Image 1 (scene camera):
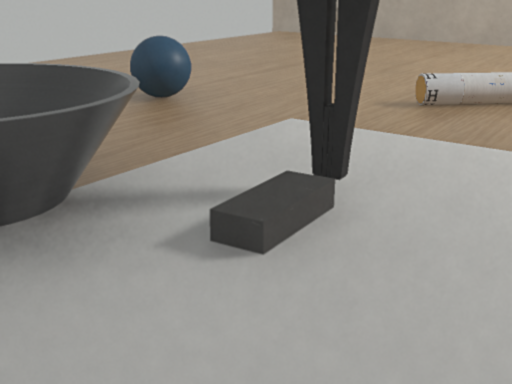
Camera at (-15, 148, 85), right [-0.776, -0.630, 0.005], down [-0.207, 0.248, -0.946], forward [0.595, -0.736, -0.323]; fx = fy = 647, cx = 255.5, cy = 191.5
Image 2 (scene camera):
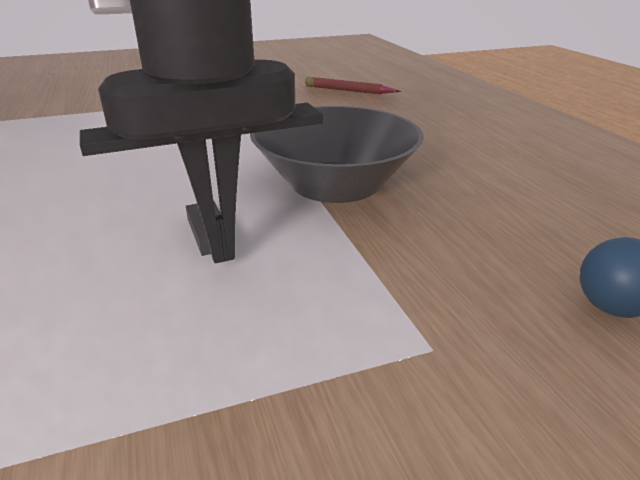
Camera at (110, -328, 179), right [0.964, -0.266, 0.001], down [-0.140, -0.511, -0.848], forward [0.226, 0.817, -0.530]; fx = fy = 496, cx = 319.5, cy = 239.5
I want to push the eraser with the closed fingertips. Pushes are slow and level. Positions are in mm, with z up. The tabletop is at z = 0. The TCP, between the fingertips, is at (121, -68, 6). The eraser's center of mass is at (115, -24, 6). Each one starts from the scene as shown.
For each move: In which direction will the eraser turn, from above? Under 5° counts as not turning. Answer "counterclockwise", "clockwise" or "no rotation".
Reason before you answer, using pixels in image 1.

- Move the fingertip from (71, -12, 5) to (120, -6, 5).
Center of mass: (276, 208)
Path: (366, 251) to (233, 219)
Looking along the push, its line passes 17 mm left of the center of mass.
Pushing on the left turns it clockwise.
Answer: clockwise

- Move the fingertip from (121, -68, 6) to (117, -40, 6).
Center of mass: (276, 208)
Path: (329, 176) to (296, 195)
The line of the push goes through the center of mass.
That leaves almost no lever to turn it.
Answer: no rotation

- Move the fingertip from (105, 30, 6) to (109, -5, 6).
Center of mass: (276, 208)
Path: (189, 267) to (254, 228)
Looking along the push, its line passes 3 mm right of the center of mass.
That leaves almost no lever to turn it.
Answer: no rotation

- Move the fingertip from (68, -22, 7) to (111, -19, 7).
Center of mass: (276, 208)
Path: (391, 239) to (276, 210)
Looking along the push, its line passes 6 mm left of the center of mass.
Pushing on the left turns it clockwise.
Answer: clockwise

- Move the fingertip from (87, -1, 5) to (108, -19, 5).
Center of mass: (276, 208)
Path: (303, 251) to (283, 219)
The line of the push goes through the center of mass.
The fingertip meets that side 47° from head-on, so it slides along it, and the force ends up left of the center of mass.
That turns it clockwise.
Answer: clockwise

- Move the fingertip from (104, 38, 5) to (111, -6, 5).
Center of mass: (276, 208)
Path: (169, 279) to (251, 226)
The line of the push goes through the center of mass.
That leaves almost no lever to turn it.
Answer: no rotation
